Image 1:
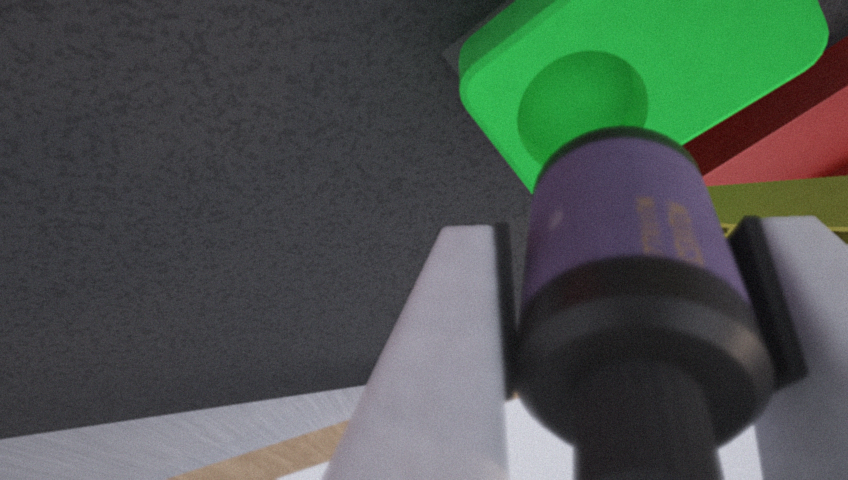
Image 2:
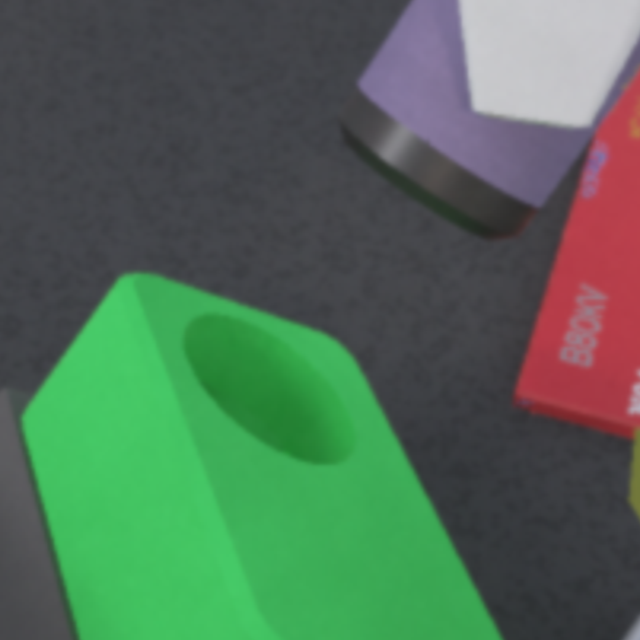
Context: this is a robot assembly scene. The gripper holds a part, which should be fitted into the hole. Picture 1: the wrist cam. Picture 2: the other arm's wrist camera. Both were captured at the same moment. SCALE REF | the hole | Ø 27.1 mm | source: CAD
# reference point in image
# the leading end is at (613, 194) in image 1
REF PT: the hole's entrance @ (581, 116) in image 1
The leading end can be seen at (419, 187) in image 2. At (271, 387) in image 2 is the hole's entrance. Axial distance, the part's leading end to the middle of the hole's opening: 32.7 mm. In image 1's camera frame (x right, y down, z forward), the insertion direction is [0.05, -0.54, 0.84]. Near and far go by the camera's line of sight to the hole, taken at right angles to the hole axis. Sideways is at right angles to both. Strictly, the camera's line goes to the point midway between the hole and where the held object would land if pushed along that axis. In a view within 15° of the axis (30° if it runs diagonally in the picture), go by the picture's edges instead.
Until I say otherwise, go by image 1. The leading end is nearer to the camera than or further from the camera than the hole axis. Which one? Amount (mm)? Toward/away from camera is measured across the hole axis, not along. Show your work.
Image 1: leading end at (613, 194), hole at (581, 116)
Image 2: leading end at (419, 187), hole at (271, 387)
Let g be the gap along the axis, d the offset away from image 1's camera, and s the offset to the right in image 1
s ≈ -1.4 mm
In image 1 it looks 13.6 mm out along the axis: 0.4 g + 0.92 d + 0.01 s = 13.6
In image 2 it looks 29.6 mm out along the axis: 0.89 g - 0.27 d - 0.36 s = 29.6
Solving: g = 32.8 mm, d = 0.5 mm
=> further, 0.5 mm

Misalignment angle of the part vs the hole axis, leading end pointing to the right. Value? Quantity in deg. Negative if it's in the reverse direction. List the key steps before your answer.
Leading end at (613, 194)
30 mm back along its center line: (628, 322)
If it were straight, that would be at (674, 313)
The difference has a component of 45.4 px to the left
At about 8.8 px/mm, that's 45.4 / 8.8 = 5.2 mm
Its tail end leans asin(5.2 / 30) = 10° that way, so its leading end points to the right
=> 10

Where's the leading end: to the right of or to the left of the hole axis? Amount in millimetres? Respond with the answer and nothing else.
left, 1.4 mm
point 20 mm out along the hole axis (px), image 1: (602, 154)
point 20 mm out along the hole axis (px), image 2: (363, 274)
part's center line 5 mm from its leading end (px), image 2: (443, 152)
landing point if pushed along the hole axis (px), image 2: (264, 378)
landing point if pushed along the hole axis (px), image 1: (577, 122)

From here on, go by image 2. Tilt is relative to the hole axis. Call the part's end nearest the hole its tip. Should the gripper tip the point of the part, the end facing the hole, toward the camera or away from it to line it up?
Away from it
